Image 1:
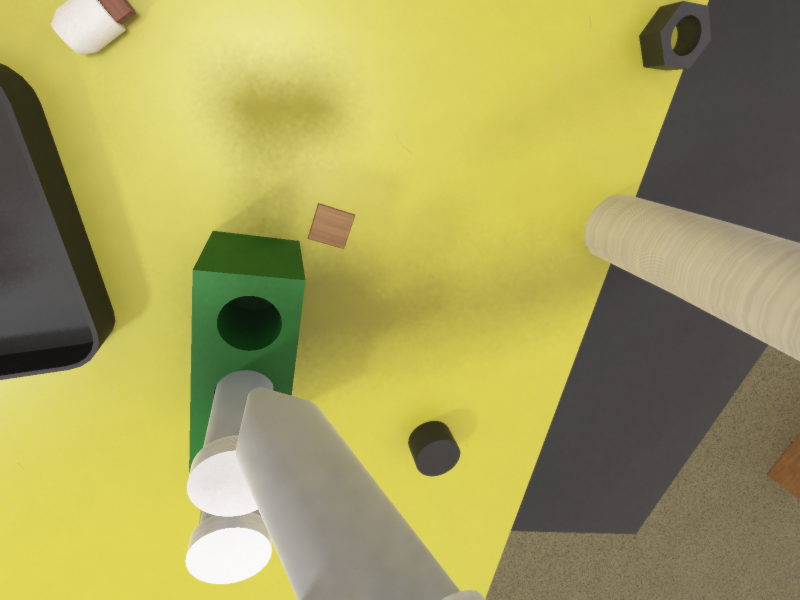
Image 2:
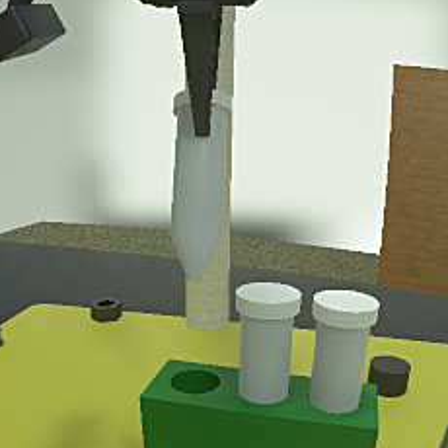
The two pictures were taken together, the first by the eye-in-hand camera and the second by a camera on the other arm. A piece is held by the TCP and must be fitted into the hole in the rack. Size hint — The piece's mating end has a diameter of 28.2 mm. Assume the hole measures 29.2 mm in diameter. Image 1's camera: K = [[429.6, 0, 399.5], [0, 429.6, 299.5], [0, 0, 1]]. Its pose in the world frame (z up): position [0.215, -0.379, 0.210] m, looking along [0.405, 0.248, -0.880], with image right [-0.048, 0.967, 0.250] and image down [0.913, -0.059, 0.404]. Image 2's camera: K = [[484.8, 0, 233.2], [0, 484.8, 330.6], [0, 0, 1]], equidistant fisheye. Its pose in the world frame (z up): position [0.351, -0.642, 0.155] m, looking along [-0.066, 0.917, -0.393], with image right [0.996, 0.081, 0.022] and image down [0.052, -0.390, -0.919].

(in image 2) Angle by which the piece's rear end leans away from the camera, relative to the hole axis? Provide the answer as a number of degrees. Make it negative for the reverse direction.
+19
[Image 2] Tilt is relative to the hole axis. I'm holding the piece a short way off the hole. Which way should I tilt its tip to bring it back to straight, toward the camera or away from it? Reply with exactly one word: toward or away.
away
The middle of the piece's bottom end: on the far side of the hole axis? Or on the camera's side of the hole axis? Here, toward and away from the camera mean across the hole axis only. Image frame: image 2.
Far side
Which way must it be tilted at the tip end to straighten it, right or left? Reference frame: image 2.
right
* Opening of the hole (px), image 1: [250, 324]
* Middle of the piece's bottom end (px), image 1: [257, 395]
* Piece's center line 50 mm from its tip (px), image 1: [315, 493]
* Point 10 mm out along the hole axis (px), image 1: [248, 334]
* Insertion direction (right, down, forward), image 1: [-0.25, -0.40, 0.88]
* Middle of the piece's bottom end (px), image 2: [194, 280]
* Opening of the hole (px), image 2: [195, 381]
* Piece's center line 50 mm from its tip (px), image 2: [198, 191]
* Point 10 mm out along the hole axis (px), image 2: [194, 366]
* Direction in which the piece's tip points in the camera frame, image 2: [-0.04, 1.00, 0.06]
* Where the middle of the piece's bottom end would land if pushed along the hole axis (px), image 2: [195, 376]
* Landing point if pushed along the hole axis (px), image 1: [262, 321]
